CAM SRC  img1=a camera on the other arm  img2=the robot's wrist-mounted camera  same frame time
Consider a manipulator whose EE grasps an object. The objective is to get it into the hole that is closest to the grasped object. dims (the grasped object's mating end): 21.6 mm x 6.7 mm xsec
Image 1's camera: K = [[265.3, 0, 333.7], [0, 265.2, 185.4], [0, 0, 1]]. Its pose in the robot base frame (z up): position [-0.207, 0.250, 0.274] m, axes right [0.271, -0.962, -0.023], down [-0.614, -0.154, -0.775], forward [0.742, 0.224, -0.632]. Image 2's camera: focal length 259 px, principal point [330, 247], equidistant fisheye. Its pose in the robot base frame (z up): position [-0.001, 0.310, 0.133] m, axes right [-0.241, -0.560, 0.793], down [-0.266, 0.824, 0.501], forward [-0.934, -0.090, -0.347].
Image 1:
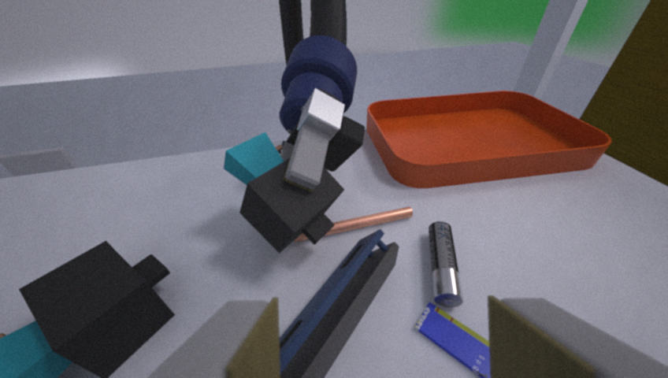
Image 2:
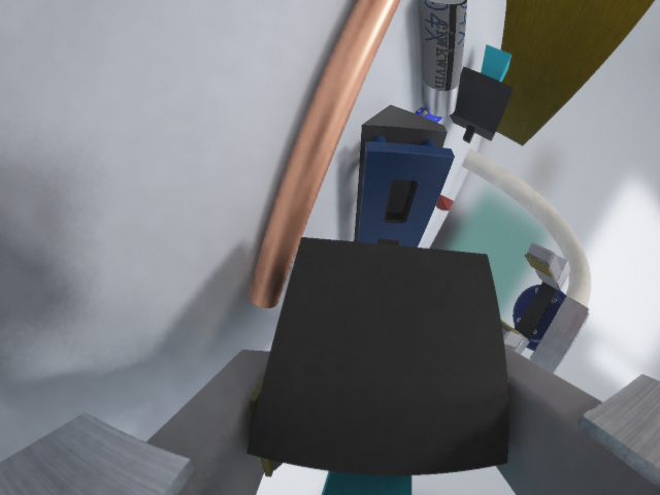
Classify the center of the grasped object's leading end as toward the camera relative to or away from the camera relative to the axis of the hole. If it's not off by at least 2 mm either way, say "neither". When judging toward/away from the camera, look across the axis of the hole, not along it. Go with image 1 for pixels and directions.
away
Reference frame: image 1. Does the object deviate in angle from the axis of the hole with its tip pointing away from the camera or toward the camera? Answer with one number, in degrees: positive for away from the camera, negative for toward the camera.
-5
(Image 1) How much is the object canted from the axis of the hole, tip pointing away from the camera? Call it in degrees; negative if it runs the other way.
-5
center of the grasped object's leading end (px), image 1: [325, 235]
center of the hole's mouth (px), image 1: [352, 255]
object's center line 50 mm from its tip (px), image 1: [280, 187]
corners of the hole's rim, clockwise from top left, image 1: [357, 246], [363, 244], [345, 265], [340, 268]
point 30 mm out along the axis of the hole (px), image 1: [324, 225]
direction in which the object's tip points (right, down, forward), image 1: [0.70, 0.71, -0.11]
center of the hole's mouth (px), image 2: [399, 203]
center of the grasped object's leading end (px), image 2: [384, 257]
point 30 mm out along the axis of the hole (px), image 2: [408, 274]
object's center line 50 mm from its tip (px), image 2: [372, 419]
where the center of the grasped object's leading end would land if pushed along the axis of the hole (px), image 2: [380, 203]
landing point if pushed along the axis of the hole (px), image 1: [346, 258]
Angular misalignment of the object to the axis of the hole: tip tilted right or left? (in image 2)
right
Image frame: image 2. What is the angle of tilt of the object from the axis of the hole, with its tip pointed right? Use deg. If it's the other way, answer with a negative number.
4
